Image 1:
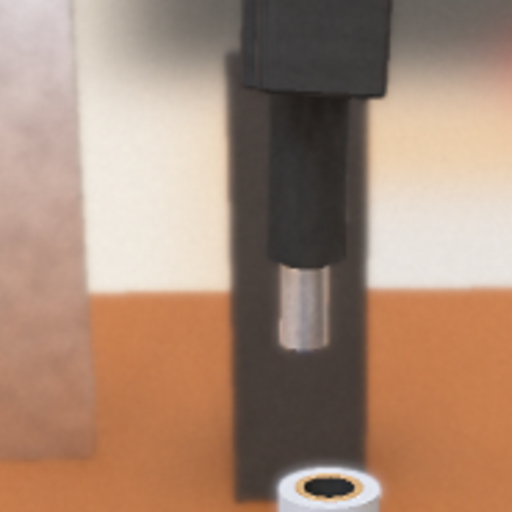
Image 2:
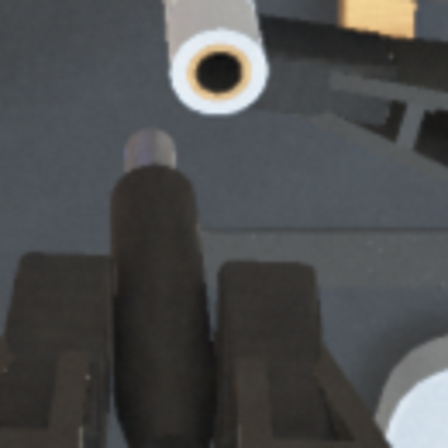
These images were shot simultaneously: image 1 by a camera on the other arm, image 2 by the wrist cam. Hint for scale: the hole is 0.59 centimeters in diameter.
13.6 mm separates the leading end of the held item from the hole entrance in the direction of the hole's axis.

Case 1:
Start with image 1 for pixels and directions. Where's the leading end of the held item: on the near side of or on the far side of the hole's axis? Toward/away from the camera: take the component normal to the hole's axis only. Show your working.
Image 1: tip at (303, 349), hole at (329, 487)
Image 2: tip at (149, 146), hole at (219, 72)
Let g be the gap along the axis, d the offset away from image 1's camera, and s the offset to the right in image 1
s ≈ -3.1 mm
In image 1 it looks 15.8 mm out along the axis: 0.92 g + 0.4 d = 15.8
In image 2 it looks -8.9 mm across the axis (right is positive): -0.95 d + 0.33 s = -8.9
Solving: g = 13.6 mm, d = 8.3 mm
=> Far side

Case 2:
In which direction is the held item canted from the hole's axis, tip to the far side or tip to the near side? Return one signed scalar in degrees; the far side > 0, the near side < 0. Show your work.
If it were straight, the held item would be seen about 73° from end-on
It's seen about 73° from end-on
Its tail end leans 73 - 73 = 0°
=> 0

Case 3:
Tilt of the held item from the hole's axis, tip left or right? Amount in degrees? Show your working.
Tip at (303, 349)
20 mm back along its center line: (307, 177)
If it were straight, that would be at (304, 177)
The difference has a component of 3.3 px right
At about 9.02 px/mm, that's 3.3 / 9.02 = 0.4 mm
Its tail end leans asin(0.4 / 20) = 1° that way, so its tip points left
=> Left, 1°

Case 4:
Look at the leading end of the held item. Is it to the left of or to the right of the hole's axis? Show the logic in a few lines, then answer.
Tip at (303, 349), hole at (329, 487)
Gap along the axis ≈ 13.6 mm
Pushed straight in, it lands at (302, 458)
Its miss has a component of 26.6 px left
Scale that way ≈ 8.63 px/mm
Offset = 26.6 / 8.63 = 3.1 mm
=> Left
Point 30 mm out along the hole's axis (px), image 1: (332, 225)
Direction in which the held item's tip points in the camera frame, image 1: [-0.04, 0.95, 0.30]
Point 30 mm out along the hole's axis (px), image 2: (241, 218)
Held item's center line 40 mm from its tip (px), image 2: (166, 386)
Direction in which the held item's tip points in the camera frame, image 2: [-0.07, -0.37, 0.92]
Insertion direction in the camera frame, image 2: [-0.07, -0.39, 0.92]
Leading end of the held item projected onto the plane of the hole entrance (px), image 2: (145, 85)

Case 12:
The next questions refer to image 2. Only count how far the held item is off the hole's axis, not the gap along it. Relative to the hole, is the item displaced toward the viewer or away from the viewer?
Away from the viewer

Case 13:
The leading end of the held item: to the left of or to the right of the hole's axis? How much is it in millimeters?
Left, 8.9 mm

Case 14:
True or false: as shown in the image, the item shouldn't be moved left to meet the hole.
True
